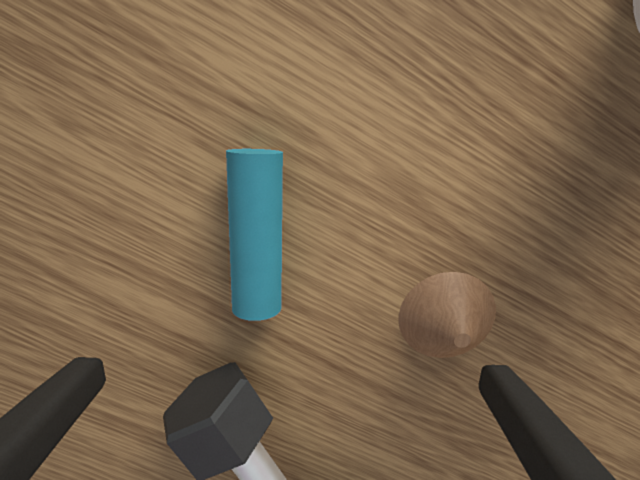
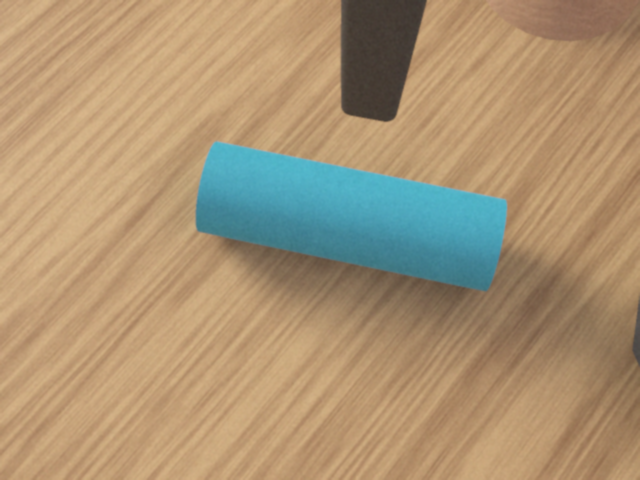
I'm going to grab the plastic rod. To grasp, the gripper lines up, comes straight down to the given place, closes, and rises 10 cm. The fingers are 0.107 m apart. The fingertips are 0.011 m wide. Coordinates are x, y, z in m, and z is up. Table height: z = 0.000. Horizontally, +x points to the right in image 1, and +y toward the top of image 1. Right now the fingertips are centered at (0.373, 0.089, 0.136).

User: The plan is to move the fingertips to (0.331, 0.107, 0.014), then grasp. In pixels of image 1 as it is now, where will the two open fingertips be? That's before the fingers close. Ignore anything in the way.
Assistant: (141, 207) and (325, 211)

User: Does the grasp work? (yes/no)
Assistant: yes
